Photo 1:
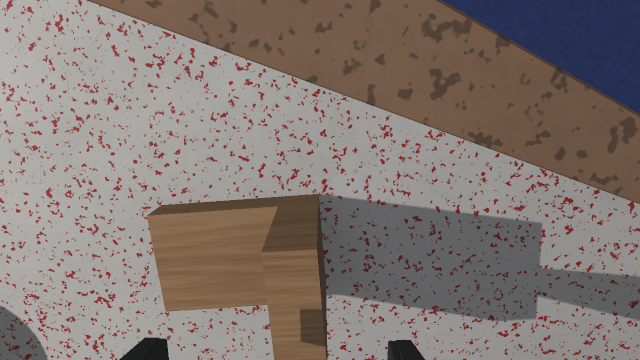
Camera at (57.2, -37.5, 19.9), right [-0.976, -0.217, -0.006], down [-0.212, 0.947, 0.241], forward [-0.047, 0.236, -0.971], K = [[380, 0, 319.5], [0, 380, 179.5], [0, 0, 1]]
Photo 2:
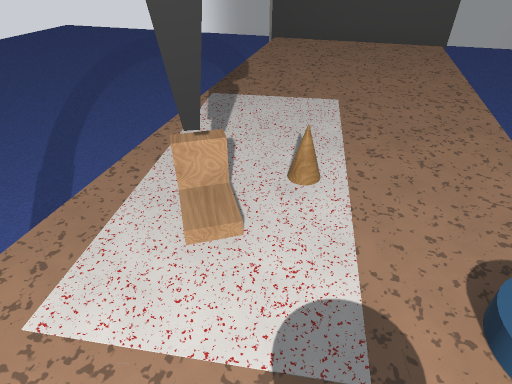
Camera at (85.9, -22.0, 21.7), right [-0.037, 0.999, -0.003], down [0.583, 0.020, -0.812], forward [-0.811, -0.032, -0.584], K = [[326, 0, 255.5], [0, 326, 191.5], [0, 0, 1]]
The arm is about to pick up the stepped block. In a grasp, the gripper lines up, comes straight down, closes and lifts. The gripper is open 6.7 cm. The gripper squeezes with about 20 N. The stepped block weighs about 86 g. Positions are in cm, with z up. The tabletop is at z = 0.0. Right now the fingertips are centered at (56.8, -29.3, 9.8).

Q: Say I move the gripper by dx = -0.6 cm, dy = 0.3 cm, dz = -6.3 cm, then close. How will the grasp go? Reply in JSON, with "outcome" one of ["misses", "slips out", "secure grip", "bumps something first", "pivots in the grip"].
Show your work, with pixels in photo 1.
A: Open fingertips: (232, 272) and (374, 273)
Their height above the table: 3.5 cm
Way in: clear.
The fingers overlap it by 3.7 cm from their tips.
Width at the pads: 2.0 cm
Once gripped, the pads press on it head-on.
Weight: about 86 g
Center of mass: (264, 263), 1.9 cm horizontally from the middle of where it's gripped
The pads can hold that.
Answer: {"outcome": "secure grip"}
